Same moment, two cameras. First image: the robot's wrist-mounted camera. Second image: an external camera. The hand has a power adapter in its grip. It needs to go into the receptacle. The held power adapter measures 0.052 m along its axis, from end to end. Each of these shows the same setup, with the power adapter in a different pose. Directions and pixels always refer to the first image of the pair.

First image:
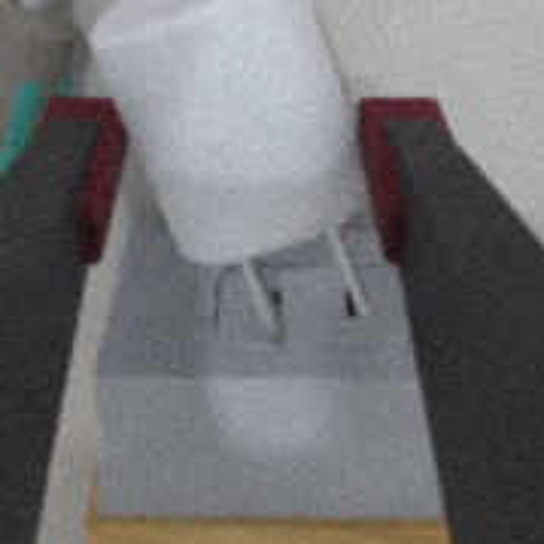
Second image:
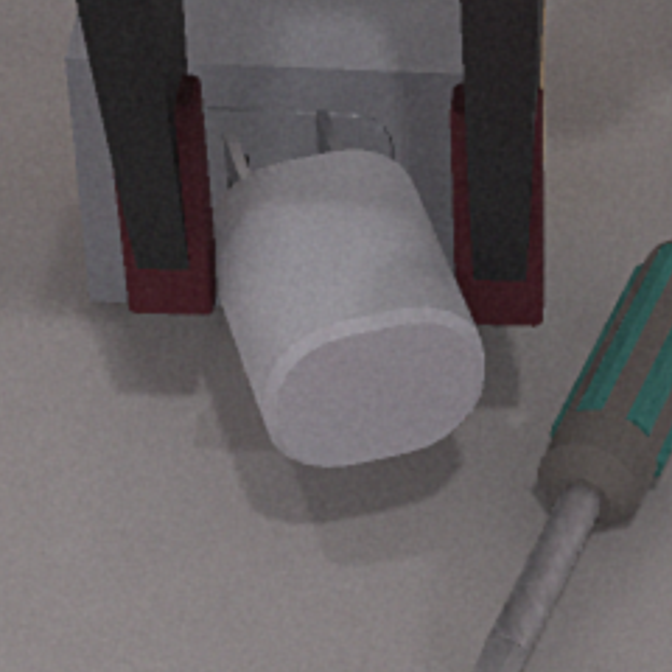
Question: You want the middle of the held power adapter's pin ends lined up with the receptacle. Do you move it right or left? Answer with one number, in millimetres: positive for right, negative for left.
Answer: -1.2
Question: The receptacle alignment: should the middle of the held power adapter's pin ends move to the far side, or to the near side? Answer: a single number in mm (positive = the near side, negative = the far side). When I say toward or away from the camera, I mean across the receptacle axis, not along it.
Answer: -9.2
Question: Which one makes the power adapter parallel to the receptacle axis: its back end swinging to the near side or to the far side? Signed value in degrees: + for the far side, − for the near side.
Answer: 0
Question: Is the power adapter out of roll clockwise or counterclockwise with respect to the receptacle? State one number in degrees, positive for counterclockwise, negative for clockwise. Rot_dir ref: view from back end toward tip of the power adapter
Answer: 1
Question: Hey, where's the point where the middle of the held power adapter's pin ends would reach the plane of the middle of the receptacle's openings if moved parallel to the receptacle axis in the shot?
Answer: (321, 338)

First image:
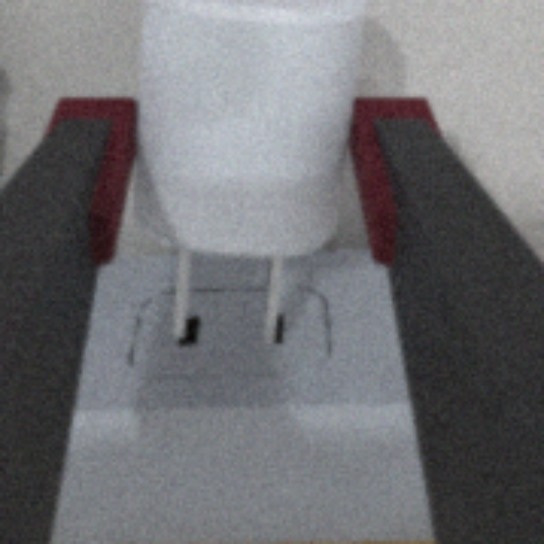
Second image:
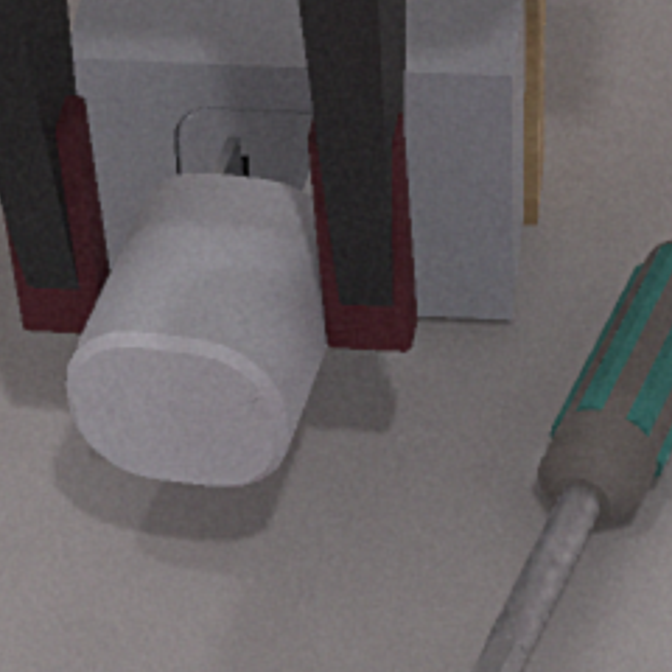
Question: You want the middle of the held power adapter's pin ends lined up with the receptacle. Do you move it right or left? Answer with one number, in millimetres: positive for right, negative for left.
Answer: 1.1
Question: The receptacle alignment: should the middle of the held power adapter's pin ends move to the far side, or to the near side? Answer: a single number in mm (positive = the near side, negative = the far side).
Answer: -7.5
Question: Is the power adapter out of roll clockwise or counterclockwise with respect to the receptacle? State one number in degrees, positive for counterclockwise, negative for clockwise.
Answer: 2
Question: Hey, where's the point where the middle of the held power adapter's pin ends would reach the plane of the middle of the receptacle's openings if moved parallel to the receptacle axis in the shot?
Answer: (225, 359)

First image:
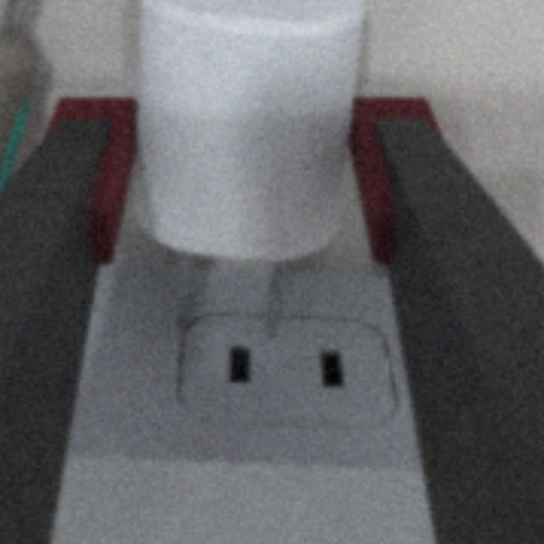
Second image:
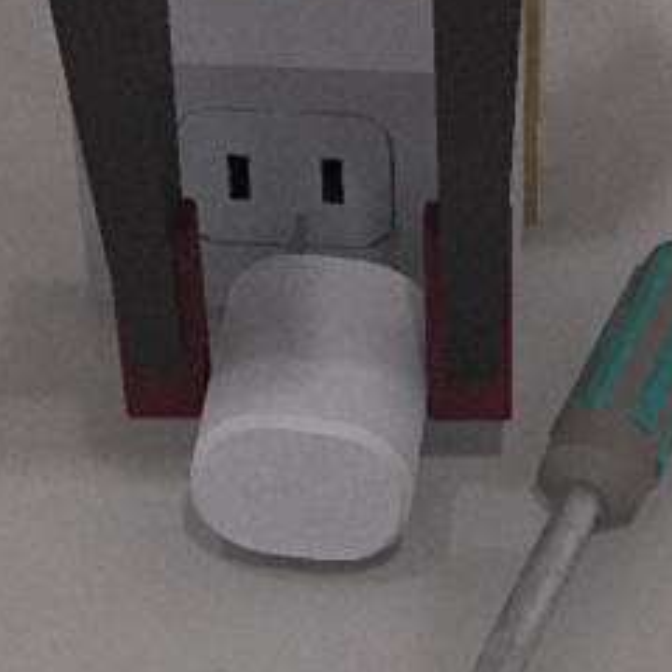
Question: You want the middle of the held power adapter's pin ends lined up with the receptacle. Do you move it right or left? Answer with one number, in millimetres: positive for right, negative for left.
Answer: 8.7
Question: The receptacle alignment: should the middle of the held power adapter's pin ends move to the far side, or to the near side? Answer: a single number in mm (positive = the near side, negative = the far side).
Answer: 8.5
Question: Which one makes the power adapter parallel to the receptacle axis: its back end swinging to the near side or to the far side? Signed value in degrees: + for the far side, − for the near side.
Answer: 0
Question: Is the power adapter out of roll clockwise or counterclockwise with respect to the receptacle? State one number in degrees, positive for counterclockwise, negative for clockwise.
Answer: -5
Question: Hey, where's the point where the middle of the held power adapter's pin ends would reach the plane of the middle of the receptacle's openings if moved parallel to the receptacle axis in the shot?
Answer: (228, 324)
